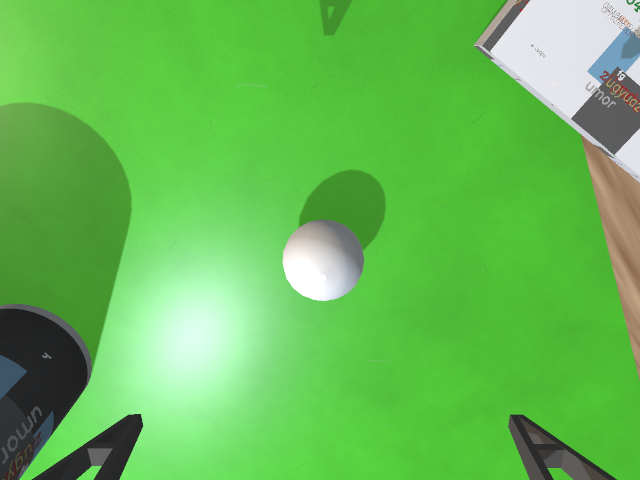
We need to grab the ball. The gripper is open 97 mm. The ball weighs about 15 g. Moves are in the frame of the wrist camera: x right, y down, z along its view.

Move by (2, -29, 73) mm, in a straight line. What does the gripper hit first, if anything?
Nothing

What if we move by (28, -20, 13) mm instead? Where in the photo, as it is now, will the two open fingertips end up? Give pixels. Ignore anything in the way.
(253, 335) and (589, 333)

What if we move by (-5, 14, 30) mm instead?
(160, 430) and (458, 430)
